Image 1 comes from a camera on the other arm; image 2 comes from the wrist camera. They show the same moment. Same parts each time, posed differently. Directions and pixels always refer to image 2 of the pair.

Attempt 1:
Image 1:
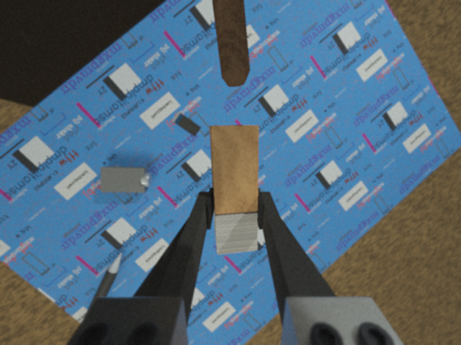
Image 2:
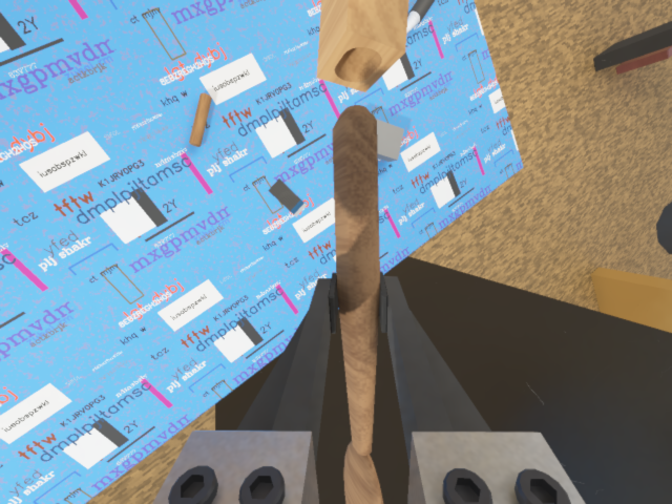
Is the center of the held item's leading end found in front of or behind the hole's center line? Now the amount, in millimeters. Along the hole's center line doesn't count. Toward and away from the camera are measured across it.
4 mm in front

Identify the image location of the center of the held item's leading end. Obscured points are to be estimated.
(353, 112)

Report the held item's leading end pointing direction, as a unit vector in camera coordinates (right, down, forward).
[-0.03, -1.00, -0.06]

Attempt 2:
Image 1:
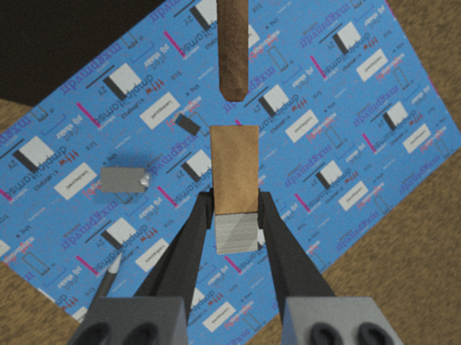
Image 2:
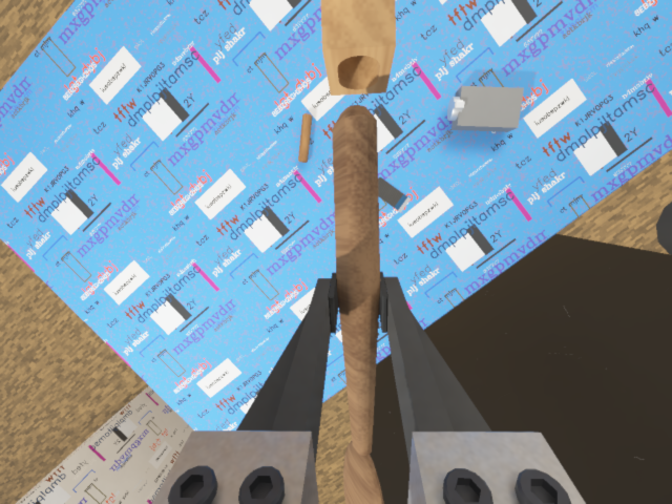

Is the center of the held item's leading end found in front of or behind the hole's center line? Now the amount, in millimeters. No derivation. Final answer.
1 mm behind

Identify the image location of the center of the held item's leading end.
(353, 112)

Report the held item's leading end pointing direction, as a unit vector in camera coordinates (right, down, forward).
[-0.03, -1.00, -0.06]

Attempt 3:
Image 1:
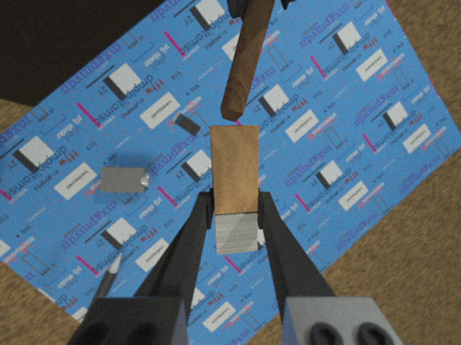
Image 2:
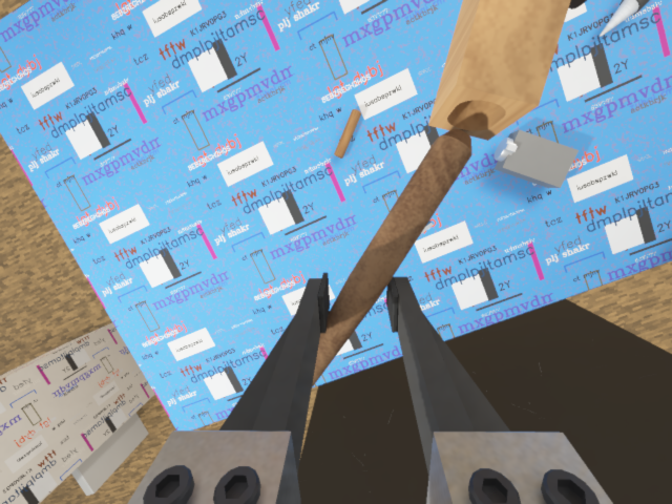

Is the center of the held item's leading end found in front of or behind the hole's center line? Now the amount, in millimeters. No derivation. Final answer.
9 mm behind

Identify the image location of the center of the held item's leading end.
(458, 137)

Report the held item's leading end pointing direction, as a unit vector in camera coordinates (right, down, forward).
[0.53, -0.84, -0.09]

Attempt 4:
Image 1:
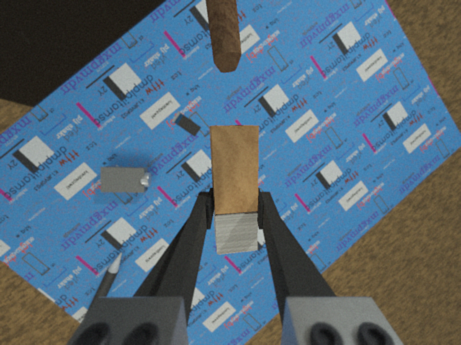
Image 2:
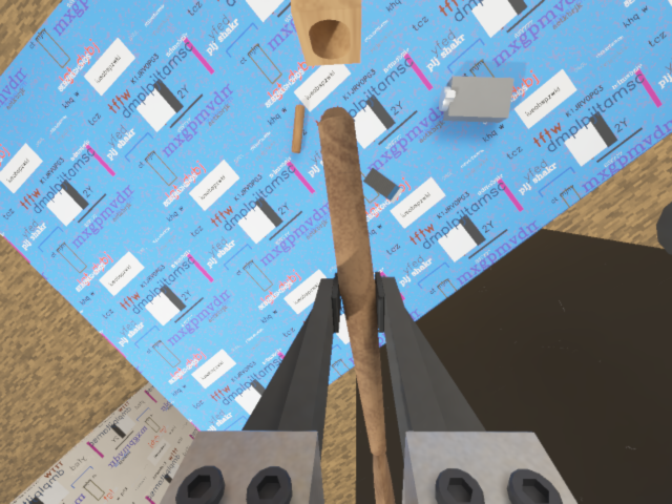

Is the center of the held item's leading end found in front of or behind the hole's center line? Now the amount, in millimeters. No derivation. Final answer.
2 mm in front

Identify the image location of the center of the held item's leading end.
(335, 114)

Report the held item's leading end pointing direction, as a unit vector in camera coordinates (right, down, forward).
[-0.13, -0.99, -0.05]

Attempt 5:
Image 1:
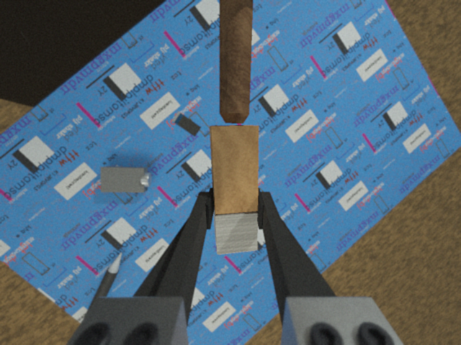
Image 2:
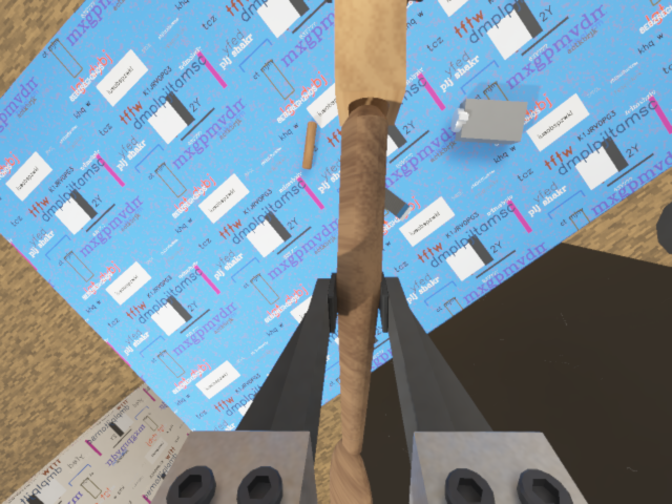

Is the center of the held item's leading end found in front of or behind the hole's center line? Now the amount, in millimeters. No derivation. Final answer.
2 mm in front

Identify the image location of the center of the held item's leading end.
(364, 111)

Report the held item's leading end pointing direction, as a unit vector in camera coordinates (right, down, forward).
[0.03, -1.00, -0.07]

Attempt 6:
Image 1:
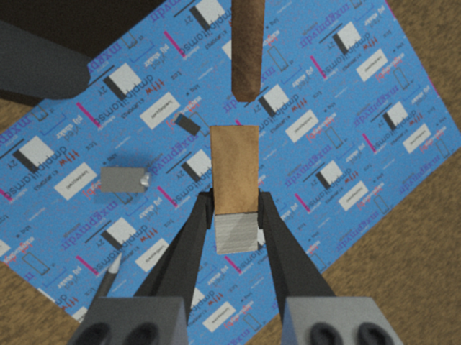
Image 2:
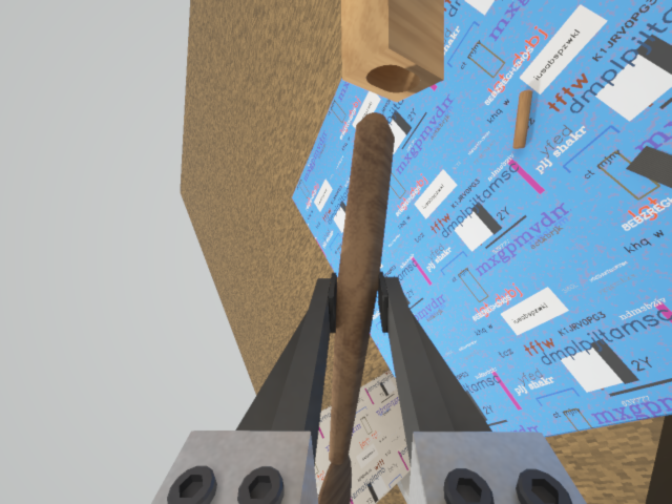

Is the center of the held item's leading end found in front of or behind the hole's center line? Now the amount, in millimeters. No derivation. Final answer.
4 mm behind

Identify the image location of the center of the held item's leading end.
(377, 120)

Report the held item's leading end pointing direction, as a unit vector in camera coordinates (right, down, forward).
[0.12, -0.99, 0.06]
